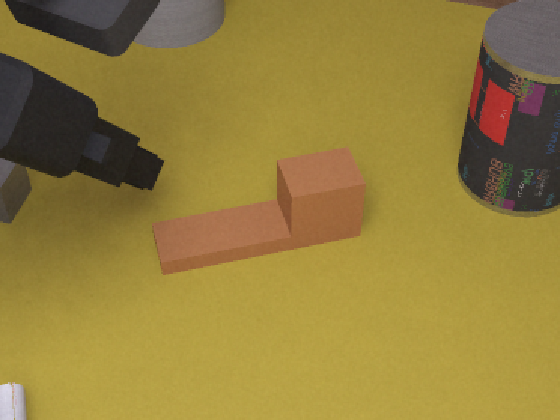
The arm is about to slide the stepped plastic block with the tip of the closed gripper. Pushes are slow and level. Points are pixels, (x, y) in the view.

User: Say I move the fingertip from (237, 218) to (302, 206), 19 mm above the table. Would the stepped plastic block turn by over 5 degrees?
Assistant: No.
